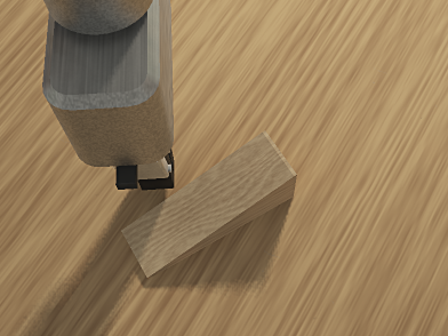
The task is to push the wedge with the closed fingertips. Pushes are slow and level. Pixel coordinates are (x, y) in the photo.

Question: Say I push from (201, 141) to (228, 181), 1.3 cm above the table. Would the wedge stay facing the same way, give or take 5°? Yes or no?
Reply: No
